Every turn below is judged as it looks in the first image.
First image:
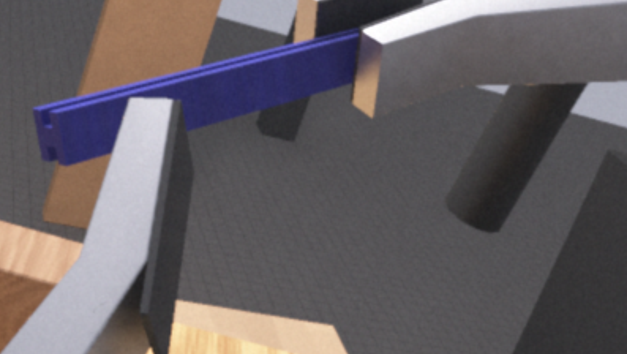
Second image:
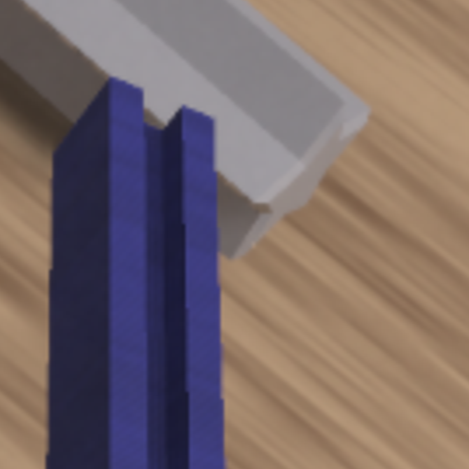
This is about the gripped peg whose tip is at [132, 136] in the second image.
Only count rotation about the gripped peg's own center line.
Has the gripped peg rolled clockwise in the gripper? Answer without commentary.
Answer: no
